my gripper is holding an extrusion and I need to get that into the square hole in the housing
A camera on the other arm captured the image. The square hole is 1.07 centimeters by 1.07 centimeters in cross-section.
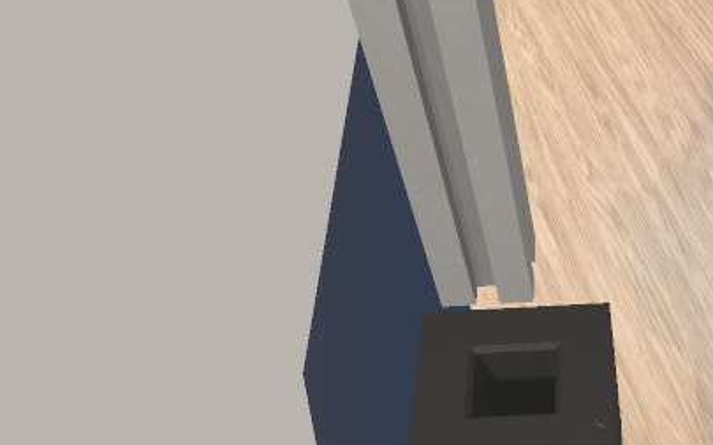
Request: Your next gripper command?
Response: It's lined up and straight, so guide it straight in.
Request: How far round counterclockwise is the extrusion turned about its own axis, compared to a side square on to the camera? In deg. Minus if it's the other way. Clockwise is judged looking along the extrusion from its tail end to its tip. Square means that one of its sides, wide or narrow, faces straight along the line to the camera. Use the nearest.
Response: -12
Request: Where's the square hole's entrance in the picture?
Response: (513, 379)
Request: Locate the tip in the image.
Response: (490, 272)
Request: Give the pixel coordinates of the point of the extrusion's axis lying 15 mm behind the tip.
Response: (464, 161)
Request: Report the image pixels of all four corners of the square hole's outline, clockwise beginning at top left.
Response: (474, 350), (555, 345), (554, 409), (469, 414)
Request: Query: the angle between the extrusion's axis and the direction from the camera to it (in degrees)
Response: 47
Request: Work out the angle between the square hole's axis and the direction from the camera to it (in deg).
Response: 41
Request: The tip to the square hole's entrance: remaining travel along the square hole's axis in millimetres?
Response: 19.1 mm
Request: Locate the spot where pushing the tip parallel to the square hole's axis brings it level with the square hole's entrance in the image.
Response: (515, 380)
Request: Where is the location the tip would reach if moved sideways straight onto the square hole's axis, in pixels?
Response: (487, 271)
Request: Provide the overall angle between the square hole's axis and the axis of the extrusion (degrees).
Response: 0
